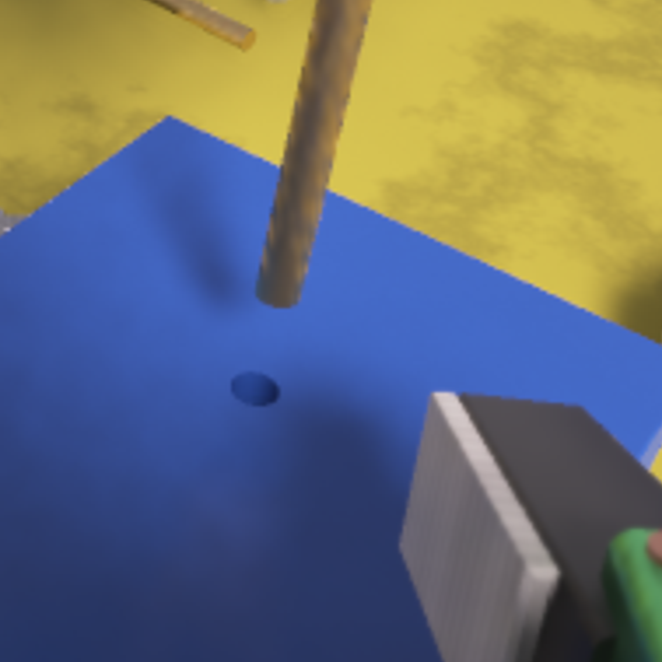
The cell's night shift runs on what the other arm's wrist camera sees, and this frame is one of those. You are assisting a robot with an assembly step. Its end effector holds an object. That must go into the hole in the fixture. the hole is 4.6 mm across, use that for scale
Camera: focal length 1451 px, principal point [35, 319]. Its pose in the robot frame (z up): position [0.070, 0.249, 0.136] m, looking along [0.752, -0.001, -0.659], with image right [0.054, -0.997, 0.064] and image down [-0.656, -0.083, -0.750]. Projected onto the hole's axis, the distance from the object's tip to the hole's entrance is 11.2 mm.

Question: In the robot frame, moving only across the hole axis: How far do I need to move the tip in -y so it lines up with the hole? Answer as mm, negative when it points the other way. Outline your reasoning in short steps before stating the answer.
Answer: Move right ≈ -0.1 mm, along [-0.21, -0.98, 0.00]
Move away from the camera ≈ -0.7 mm, along [0.98, -0.21, 0.00]
y: -0.1 × -0.98 + -0.7 × -0.21 = 0.2 mm
Answer: -0.2
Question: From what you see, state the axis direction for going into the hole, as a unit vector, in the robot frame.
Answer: [0.00, 0.00, -1.00]
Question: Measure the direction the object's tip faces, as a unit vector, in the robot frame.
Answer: [0.00, 0.00, -1.00]
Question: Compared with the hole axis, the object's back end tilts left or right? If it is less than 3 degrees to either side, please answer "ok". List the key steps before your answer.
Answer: Tip at [277, 293]
20 mm back along its center line: [321, 101]
If it were straight, that would be at [321, 101]
The difference has a component of 0.0 px right
At about 12.77 px/mm, that's 0.0 / 12.77 = 0.0 mm
Its back end leans asin(0.0 / 20) = 0° that way
Answer: ok
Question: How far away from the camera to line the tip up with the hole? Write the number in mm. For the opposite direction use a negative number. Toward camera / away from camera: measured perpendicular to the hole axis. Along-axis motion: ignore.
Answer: -0.7
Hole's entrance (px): [254, 388]
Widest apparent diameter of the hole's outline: 50 px
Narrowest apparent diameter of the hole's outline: 33 px
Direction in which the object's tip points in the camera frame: [-0.06, 0.75, 0.66]
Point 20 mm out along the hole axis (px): [293, 218]
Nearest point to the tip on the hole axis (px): [275, 297]
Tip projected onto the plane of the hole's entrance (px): [256, 384]
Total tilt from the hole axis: 0 degrees
